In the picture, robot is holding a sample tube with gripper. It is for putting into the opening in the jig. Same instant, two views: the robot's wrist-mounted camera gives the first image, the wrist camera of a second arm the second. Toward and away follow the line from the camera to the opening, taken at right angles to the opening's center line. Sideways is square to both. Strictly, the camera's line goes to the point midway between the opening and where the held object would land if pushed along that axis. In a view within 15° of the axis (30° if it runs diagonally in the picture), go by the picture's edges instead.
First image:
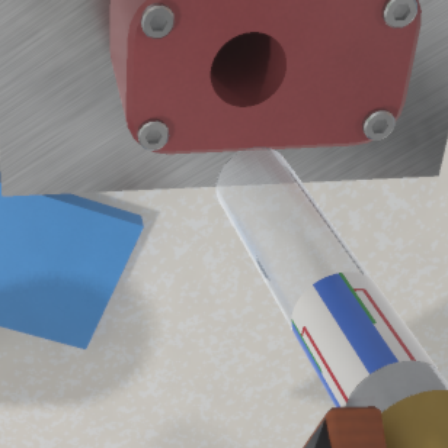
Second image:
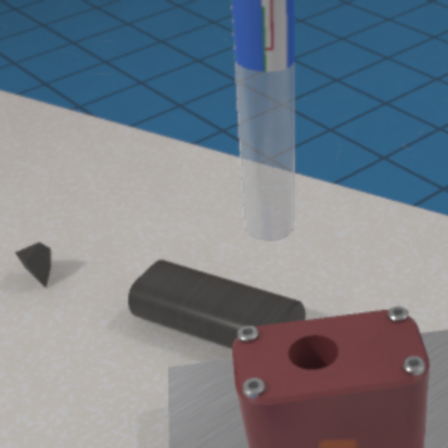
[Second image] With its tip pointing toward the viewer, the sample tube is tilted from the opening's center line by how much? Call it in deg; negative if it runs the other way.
1
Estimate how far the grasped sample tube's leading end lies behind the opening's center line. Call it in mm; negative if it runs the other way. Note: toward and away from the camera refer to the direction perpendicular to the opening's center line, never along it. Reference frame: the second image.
-1.3
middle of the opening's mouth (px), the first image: [248, 70]
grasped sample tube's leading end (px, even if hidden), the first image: [251, 179]
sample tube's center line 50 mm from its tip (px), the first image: [362, 352]
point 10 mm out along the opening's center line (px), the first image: [258, 90]
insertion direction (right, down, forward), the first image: [-0.04, -0.64, 0.77]
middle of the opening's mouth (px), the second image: [313, 352]
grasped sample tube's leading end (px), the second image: [269, 228]
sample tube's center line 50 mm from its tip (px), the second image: [263, 8]
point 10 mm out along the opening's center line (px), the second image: [311, 326]
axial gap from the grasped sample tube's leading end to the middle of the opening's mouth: 44.4 mm
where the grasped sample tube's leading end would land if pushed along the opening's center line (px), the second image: [286, 358]
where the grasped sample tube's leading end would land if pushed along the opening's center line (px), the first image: [207, 77]
